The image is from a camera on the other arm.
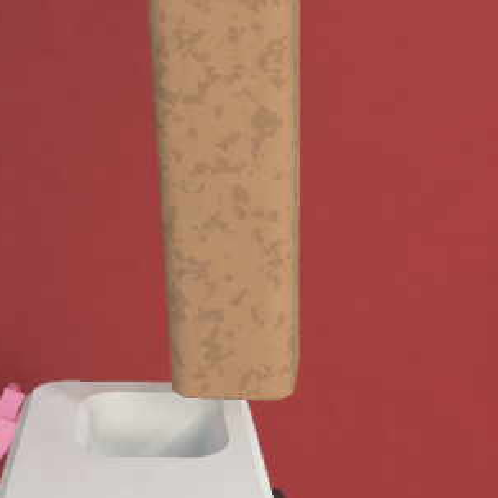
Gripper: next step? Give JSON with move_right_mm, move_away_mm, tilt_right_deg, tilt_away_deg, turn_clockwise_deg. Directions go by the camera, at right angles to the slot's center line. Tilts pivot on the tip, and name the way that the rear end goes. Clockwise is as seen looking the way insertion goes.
{"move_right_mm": -11.2, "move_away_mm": 1.5, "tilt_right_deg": 5, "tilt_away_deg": 3, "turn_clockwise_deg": -13}
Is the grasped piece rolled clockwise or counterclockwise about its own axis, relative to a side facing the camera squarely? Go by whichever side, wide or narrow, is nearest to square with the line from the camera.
Clockwise
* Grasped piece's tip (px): [237, 374]
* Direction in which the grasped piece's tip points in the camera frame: [0.07, 0.90, 0.42]
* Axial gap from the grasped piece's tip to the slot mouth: 0.82 cm
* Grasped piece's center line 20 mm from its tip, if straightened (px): [246, 223]
